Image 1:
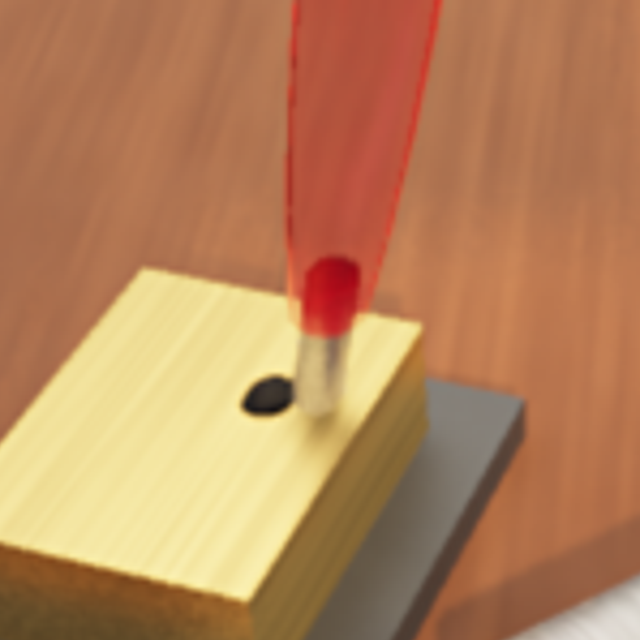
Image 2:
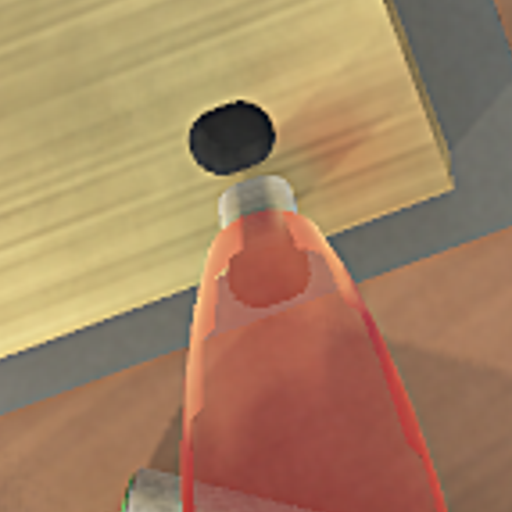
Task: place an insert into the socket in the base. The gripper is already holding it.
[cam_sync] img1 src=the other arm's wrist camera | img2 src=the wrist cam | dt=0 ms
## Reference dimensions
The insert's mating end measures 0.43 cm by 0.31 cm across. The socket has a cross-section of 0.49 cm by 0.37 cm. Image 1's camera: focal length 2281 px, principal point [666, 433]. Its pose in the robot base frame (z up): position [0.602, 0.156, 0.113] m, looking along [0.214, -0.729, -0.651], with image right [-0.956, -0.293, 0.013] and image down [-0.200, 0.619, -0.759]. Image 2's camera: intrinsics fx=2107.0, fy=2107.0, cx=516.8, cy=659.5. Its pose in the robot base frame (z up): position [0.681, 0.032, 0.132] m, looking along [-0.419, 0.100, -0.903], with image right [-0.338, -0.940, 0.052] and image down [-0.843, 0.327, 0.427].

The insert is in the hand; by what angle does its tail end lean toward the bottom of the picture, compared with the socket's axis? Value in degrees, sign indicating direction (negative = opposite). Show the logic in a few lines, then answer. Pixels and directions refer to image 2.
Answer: Leading end at [256, 203]
30 mm back along its center line: [300, 453]
If it were straight, that would be at [215, 365]
The difference has a component of 93.2 px toward the bottom of the picture
At about 22.01 px/mm, that's 93.2 / 22.01 = 4.2 mm
Its tail end leans asin(4.2 / 30) = 8° that way, so its leading end points toward the top of the picture
=> 8

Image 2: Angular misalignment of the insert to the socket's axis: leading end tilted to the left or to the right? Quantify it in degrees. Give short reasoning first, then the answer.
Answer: Leading end at [256, 203]
30 mm back along its center line: [300, 453]
If it were straight, that would be at [215, 365]
The difference has a component of 79.6 px to the right
At about 23.13 px/mm, that's 79.6 / 23.13 = 3.4 mm
Its tail end leans asin(3.4 / 30) = 7° that way, so its leading end points to the left
=> 7° left

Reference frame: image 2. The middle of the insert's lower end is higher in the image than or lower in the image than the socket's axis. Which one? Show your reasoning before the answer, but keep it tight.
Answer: Leading end at [256, 203], socket at [231, 138]
Gap along the axis ≈ 1.0 mm
Pushed straight in, it lands at [257, 199]
Its miss has a component of 61.3 px toward the bottom of the picture
Scale that way ≈ 18.02 px/mm
Offset = 61.3 / 18.02 = 3.4 mm
=> lower

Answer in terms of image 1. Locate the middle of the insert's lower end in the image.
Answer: [317, 395]

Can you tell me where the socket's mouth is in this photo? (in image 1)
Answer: [269, 396]

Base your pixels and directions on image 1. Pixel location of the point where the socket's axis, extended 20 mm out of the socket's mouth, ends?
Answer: [237, 150]

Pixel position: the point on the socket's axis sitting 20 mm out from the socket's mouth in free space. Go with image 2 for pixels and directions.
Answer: [202, 225]

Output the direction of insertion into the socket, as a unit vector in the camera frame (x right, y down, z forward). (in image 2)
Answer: [-0.05, -0.43, 0.90]

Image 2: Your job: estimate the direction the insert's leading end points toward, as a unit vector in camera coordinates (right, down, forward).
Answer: [-0.17, -0.55, 0.82]

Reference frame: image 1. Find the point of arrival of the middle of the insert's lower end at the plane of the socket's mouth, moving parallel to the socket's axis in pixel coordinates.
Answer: [319, 406]

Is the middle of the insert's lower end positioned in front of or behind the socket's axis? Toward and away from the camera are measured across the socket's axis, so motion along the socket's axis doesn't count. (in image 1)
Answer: in front

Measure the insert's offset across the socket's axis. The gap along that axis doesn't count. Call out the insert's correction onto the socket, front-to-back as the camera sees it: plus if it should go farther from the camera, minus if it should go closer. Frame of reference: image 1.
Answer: +1.7 mm
